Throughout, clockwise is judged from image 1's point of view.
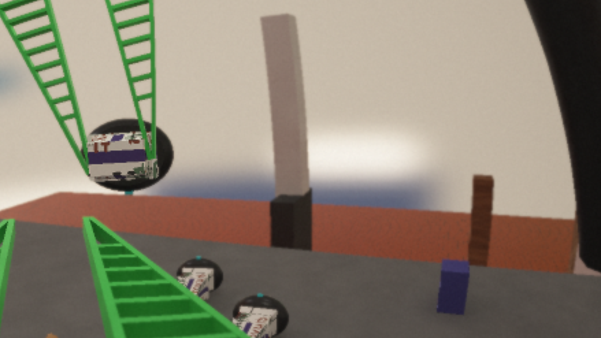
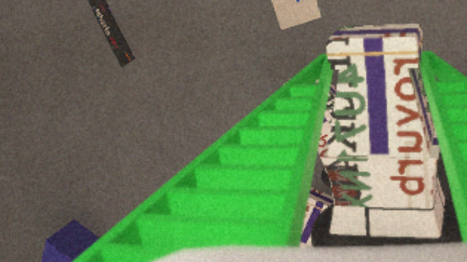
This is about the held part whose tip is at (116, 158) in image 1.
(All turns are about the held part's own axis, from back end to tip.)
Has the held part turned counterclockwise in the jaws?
no
